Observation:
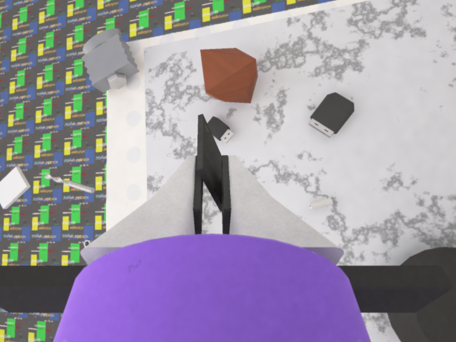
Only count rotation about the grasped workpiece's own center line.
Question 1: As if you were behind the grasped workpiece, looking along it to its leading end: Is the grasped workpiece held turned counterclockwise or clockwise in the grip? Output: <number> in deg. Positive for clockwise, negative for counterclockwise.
-20
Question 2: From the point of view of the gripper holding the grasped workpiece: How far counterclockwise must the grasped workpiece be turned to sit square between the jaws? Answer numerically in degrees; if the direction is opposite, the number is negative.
-20
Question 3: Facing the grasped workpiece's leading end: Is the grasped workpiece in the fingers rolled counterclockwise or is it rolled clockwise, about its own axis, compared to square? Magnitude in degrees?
clockwise, 20°
